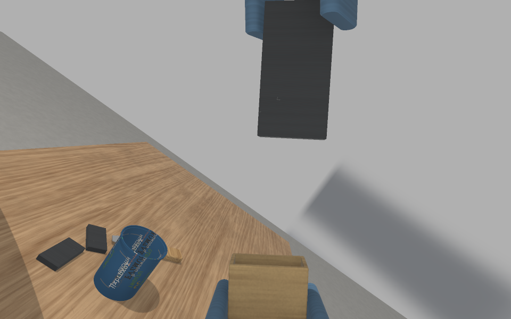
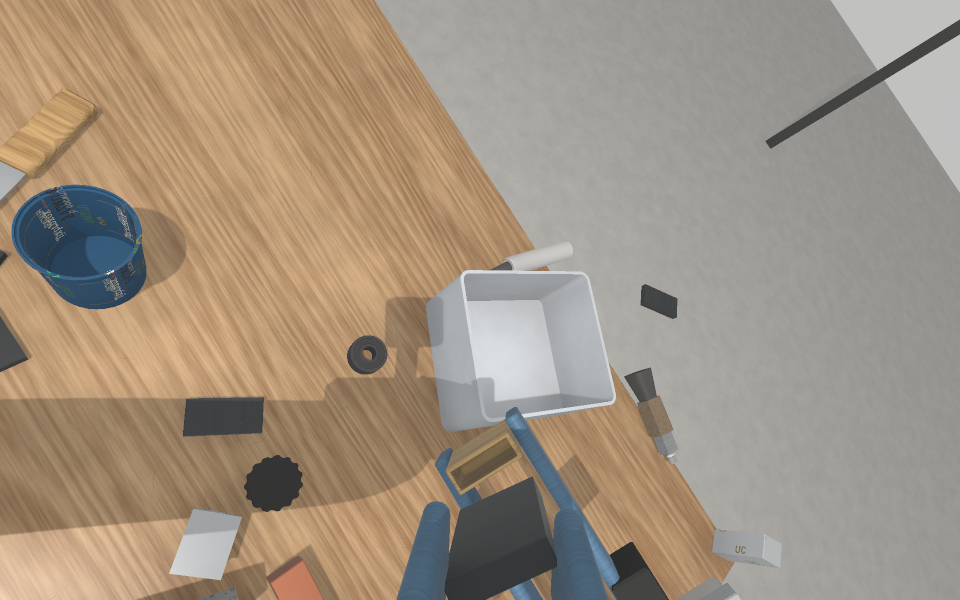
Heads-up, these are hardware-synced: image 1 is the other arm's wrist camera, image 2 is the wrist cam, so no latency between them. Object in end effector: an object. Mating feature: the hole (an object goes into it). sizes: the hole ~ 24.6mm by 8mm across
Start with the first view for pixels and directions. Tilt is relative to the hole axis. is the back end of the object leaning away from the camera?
yes
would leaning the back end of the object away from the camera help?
no
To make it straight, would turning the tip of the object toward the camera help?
No
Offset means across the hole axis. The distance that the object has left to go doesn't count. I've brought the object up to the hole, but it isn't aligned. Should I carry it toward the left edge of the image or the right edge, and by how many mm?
The left edge, 6.5 mm
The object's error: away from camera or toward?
Toward the camera.
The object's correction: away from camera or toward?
Away from the camera.
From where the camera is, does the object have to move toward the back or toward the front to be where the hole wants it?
back
